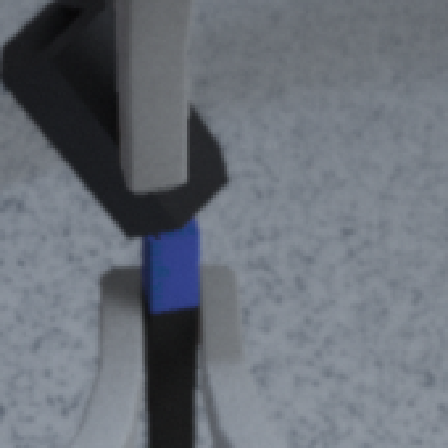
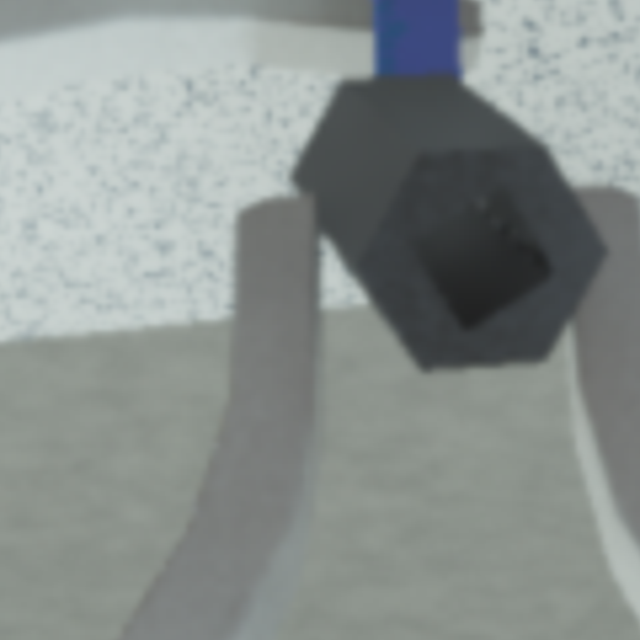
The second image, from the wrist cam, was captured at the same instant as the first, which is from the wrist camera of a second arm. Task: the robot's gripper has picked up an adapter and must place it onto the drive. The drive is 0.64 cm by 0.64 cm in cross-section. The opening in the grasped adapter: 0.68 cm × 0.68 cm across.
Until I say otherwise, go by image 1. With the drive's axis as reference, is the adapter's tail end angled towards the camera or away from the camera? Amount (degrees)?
Away, 6°
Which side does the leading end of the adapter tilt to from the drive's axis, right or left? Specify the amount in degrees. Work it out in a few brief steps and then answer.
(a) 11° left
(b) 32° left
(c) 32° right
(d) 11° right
Leading end at [176, 194]
20 mm back along its center line: [78, 63]
If it were straight, that would be at [176, 48]
The difference has a component of 100.1 px left
At about 9.42 px/mm, that's 100.1 / 9.42 = 10.6 mm
Its tail end leans asin(10.6 / 20) = 32° that way, so its leading end points right
=> c
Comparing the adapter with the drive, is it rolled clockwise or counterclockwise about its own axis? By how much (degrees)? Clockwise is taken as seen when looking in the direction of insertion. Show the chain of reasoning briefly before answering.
Across its leading end, its midline runs from [132, 238] to [220, 151]
Matched to the drive, that would run from [124, 228] to [230, 159]
So it's rolled about 25° counterclockwise
=> Counterclockwise, 25°
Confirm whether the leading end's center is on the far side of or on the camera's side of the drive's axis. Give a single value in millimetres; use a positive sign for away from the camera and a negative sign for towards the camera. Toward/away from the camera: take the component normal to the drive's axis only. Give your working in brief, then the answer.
Image 1: leading end at [176, 194], drive at [169, 219]
Image 2: leading end at [396, 169], drive at [419, 111]
Let g be the gap along the axis, d the offset away from image 1's camera, and s the offset to the right in image 1
s ≈ 0.8 mm
In image 1 it looks 2.9 mm out along the axis: 0.75 g + 0.66 d = 2.9
In image 2 it looks -1.8 mm across the axis (right is positive): 0.98 d - 0.22 s = -1.8
Solving: g = 5.3 mm, d = -1.7 mm
=> -1.7
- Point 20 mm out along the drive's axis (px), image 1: [169, 82]
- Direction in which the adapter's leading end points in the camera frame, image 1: [0.55, 0.66, 0.52]
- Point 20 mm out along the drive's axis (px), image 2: [429, 317]
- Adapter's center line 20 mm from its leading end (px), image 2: [464, 239]
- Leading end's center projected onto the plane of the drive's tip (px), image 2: [394, 117]
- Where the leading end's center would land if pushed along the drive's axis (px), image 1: [176, 228]
